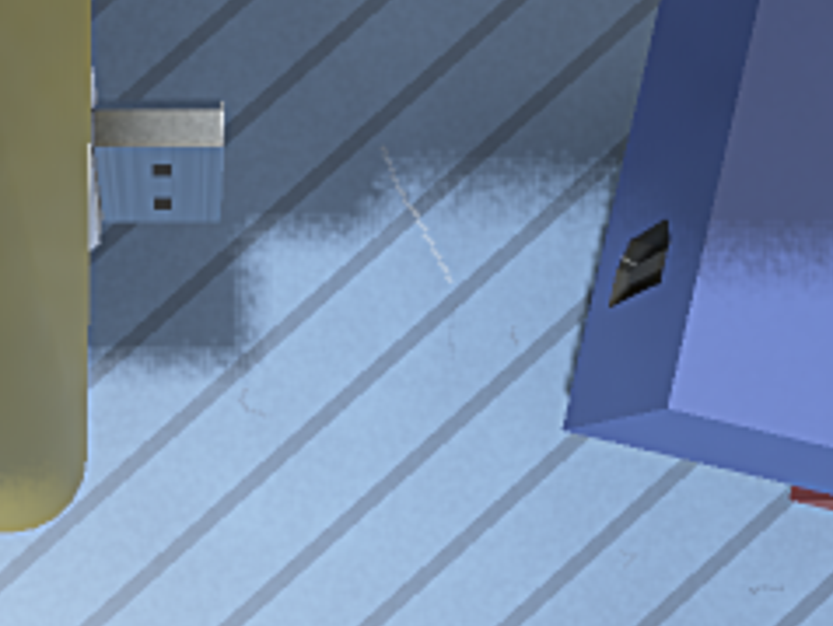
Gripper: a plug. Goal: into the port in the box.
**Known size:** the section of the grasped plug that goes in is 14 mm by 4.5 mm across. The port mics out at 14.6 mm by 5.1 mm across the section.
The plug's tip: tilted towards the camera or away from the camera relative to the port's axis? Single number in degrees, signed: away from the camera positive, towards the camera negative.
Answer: +3.2

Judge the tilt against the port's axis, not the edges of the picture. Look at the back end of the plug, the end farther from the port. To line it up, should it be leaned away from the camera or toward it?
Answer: Away

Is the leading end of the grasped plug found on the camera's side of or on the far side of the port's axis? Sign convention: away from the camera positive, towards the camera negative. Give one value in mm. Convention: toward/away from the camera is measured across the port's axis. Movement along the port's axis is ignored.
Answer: -2.1

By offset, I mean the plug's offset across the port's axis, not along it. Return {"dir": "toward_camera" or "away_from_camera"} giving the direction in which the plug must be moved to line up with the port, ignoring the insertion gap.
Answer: {"dir": "away_from_camera"}

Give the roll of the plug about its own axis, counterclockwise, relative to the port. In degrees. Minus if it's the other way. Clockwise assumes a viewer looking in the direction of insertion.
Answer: +11.4

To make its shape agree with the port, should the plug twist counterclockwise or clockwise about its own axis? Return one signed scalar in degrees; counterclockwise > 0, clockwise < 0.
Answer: -11.4

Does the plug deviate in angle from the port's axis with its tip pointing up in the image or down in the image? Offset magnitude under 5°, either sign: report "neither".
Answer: up

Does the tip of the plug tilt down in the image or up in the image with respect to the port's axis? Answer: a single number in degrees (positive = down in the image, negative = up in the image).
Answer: -13.3

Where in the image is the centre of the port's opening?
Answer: (640, 262)

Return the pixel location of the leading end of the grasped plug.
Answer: (222, 157)

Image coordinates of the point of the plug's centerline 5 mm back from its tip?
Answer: (152, 157)

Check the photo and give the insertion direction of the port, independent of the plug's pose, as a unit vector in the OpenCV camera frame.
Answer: [0.97, 0.23, 0.00]

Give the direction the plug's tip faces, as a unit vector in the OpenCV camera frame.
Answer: [1.00, 0.00, 0.02]

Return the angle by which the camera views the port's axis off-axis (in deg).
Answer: 77.5°

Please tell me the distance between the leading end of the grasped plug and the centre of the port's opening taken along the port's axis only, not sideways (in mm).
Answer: 31.3 mm

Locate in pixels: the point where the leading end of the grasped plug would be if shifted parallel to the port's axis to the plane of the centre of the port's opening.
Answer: (647, 258)

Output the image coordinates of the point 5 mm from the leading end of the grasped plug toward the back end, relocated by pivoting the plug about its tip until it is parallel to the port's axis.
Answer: (154, 141)
